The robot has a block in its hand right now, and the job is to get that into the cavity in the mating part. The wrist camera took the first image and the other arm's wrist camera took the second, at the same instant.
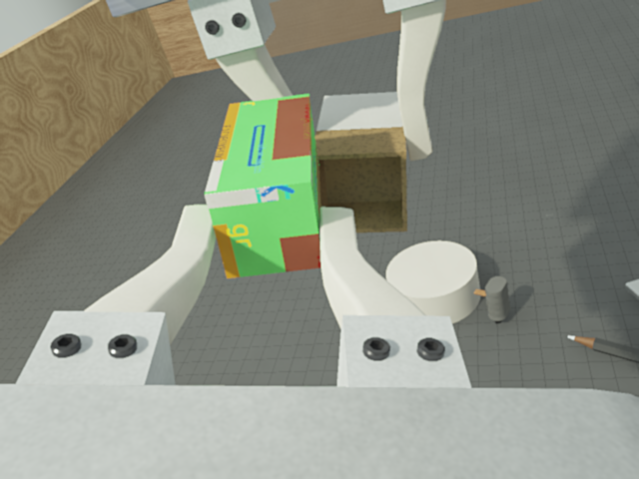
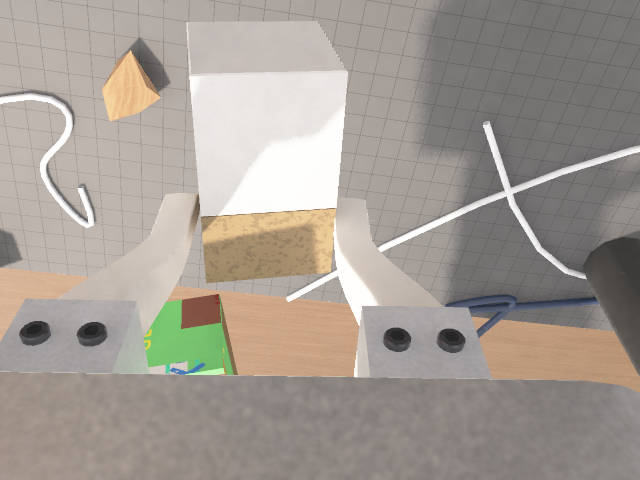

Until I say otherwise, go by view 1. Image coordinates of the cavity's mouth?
[360, 194]
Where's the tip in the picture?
[275, 135]
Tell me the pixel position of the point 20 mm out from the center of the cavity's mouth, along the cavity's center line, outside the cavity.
[358, 230]
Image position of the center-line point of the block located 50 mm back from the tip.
[266, 229]
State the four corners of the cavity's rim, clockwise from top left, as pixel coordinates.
[315, 159], [401, 156], [402, 228], [323, 230]
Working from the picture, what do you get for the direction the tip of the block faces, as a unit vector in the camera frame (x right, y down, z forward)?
[-0.02, -0.56, 0.83]
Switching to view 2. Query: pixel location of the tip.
[169, 336]
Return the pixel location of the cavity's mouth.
[262, 239]
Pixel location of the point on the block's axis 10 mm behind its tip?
[179, 366]
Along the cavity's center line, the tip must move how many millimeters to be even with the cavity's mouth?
5.8 mm
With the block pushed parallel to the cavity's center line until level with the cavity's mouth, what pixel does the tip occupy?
[166, 317]
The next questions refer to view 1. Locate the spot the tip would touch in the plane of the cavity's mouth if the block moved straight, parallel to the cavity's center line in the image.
[278, 127]
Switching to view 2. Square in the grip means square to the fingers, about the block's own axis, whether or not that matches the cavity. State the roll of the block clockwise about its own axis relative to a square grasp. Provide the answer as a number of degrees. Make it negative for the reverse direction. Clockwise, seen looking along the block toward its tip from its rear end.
-9
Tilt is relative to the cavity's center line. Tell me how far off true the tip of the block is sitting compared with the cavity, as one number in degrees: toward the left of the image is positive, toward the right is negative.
7°
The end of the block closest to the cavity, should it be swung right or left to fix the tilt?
It should be swung right.
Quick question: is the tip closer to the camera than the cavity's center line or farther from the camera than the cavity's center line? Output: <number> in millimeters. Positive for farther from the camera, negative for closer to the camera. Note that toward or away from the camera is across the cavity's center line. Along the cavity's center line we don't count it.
-24.7
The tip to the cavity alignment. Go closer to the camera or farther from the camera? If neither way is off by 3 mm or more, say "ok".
farther
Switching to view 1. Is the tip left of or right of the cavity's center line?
left
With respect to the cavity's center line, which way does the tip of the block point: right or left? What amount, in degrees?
left, 6°
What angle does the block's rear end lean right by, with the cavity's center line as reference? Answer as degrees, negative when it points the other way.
6
